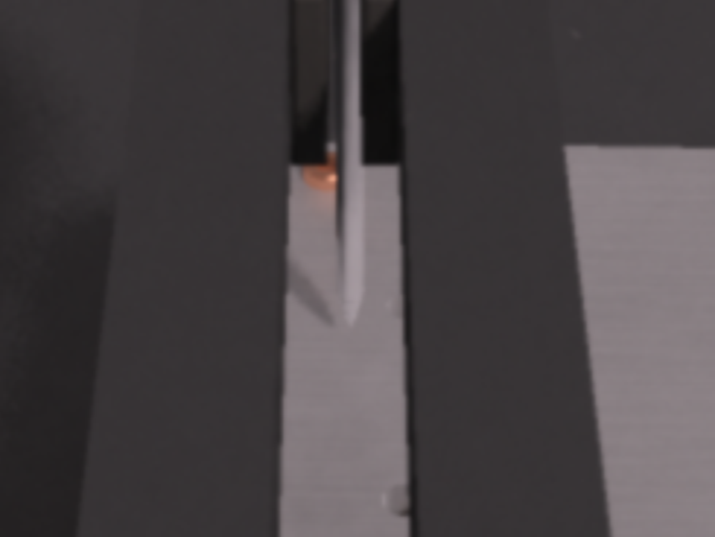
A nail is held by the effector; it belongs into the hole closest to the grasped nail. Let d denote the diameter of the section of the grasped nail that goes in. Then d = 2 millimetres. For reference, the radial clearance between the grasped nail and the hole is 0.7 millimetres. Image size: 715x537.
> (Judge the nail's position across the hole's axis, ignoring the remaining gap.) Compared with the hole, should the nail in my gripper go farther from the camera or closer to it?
It should go farther from the camera.

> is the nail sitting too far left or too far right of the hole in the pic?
too far left

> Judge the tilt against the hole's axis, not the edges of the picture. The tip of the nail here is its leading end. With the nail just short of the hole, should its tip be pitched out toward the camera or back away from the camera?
Back away from the camera

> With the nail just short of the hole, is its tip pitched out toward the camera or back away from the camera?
Out toward the camera

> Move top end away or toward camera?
toward
